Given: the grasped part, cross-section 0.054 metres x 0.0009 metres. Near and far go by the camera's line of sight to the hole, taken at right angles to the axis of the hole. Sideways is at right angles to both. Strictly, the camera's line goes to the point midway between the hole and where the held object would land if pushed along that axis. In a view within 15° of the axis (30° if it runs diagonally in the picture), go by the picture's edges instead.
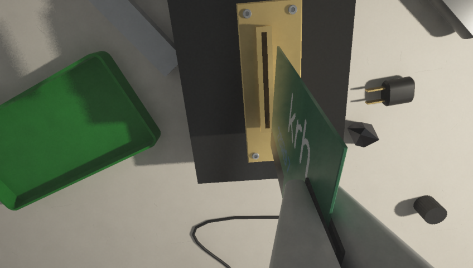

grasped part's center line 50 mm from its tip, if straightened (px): x=292, y=143
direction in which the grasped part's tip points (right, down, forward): [-0.01, -0.50, 0.86]
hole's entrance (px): x=266, y=83
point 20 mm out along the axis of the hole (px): x=269, y=93

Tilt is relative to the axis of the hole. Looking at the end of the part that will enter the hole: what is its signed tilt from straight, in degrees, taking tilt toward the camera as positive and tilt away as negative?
6°

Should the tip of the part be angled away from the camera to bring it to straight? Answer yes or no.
yes
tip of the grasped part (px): x=274, y=100
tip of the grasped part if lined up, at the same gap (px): x=269, y=93
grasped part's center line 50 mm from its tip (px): x=293, y=156

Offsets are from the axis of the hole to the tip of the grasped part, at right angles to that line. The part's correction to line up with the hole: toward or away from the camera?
Toward

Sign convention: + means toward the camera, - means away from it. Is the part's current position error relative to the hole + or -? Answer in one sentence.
The error is -.
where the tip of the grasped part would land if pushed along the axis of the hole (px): x=269, y=89

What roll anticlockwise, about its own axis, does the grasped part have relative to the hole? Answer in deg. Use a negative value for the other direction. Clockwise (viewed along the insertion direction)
-4

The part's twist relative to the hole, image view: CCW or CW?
CW
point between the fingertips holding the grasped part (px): x=306, y=199
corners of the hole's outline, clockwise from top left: x=261, y=32, x=266, y=31, x=270, y=128, x=265, y=128
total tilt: 6°
